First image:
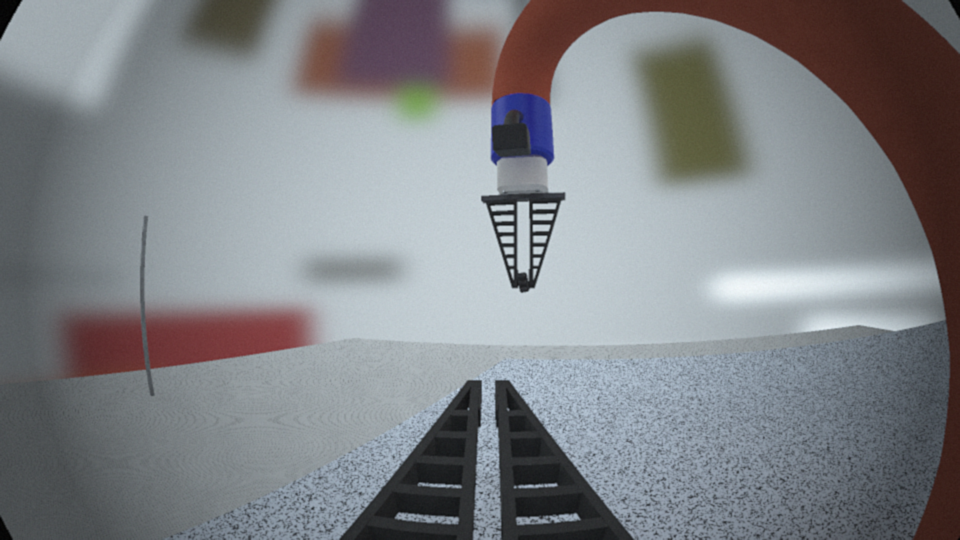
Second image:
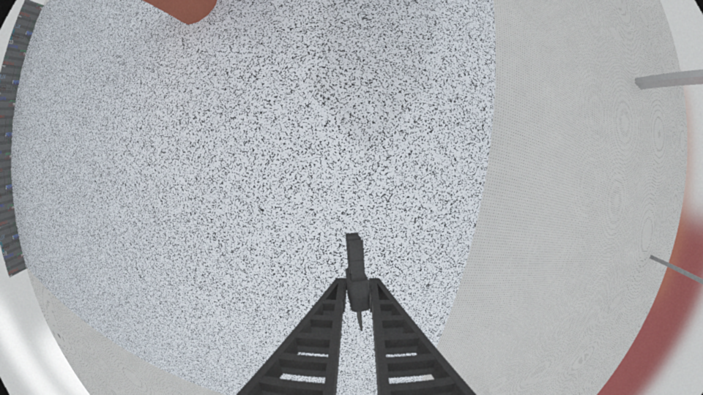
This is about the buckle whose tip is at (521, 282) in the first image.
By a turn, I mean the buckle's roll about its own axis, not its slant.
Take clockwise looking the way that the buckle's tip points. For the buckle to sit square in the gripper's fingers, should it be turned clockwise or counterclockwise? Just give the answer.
counterclockwise
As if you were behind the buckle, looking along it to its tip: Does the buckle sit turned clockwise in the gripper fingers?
yes
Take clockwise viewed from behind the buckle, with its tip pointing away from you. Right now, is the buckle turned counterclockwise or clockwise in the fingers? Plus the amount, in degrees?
9 degrees clockwise
